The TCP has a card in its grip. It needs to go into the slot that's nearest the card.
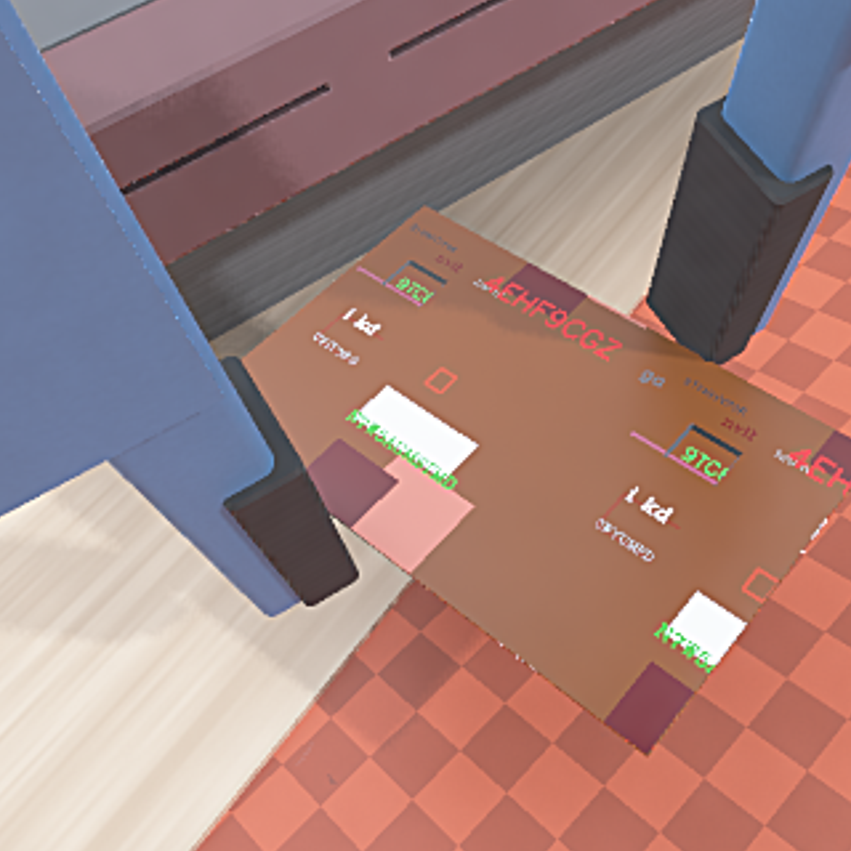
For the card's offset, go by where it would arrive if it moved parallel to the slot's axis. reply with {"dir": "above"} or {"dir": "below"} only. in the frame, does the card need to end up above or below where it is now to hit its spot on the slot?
{"dir": "above"}
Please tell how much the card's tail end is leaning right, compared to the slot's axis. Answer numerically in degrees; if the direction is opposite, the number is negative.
16
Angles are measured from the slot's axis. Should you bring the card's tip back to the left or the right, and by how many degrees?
The right, 16°
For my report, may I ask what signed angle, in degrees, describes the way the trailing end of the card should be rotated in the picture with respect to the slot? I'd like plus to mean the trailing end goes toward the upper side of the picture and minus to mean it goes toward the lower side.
+5°
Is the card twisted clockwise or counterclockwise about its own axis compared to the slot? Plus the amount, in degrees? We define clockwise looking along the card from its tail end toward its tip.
0°
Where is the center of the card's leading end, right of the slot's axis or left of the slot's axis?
Right
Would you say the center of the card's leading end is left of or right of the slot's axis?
Right
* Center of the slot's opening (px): [200, 153]
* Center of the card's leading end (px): [313, 300]
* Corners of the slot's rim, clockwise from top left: [63, 219], [324, 85], [326, 92], [67, 226]
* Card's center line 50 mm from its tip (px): [551, 452]
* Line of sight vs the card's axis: 51°
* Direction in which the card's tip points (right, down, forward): [-0.76, -0.53, 0.38]
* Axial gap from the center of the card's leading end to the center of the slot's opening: 38 mm
